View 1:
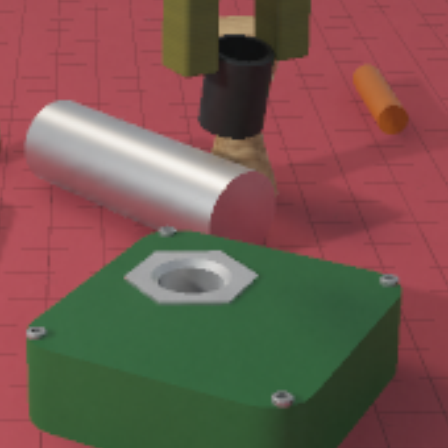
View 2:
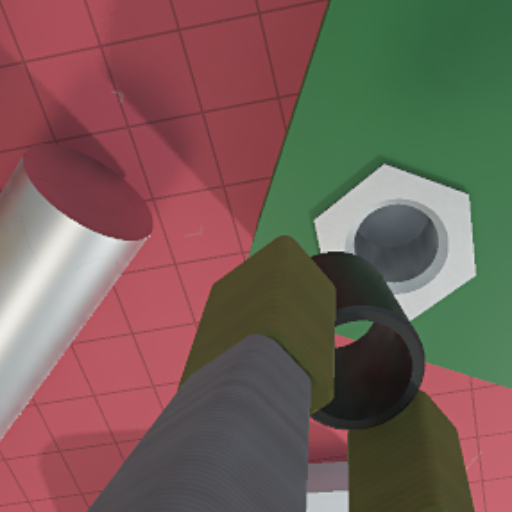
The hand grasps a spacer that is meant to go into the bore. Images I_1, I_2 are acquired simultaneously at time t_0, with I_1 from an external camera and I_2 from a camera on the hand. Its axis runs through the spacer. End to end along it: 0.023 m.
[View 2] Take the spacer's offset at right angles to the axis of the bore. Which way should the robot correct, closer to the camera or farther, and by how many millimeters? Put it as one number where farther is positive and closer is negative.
+10.3 mm
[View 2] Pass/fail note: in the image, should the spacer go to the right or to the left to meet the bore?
To the right
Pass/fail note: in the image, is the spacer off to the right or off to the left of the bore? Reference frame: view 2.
Off to the left
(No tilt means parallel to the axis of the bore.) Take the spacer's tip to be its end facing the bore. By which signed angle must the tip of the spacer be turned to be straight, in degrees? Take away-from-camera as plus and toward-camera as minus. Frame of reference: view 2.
-6.6°
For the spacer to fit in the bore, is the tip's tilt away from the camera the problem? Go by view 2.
Yes
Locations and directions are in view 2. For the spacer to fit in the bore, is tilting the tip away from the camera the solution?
No
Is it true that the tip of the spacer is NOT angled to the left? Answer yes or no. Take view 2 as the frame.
no
